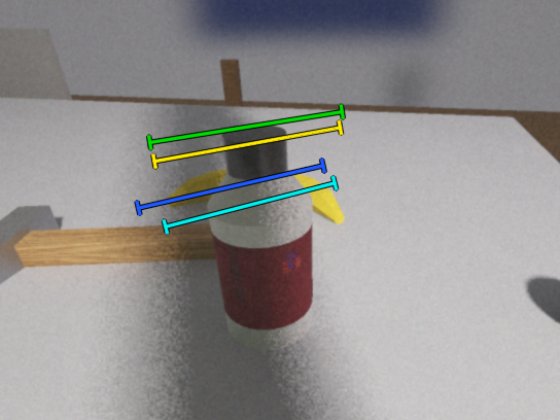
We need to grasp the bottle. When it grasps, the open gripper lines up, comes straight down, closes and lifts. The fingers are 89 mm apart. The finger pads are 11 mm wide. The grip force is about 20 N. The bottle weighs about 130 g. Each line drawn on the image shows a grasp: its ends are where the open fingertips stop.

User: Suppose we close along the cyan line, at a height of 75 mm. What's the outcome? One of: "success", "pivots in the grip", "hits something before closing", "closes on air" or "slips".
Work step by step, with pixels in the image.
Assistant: Open fingertips: (165, 226) and (334, 183)
Way in: clear.
The fingers overlap it by 34 mm from their tips.
Width at the pads: 49 mm
Once gripped, the pads press on it head-on.
Weight: about 130 g
Center of mass: (264, 252), 1 mm horizontally from the middle of where it's gripped
The pads can hold that.
Answer: success
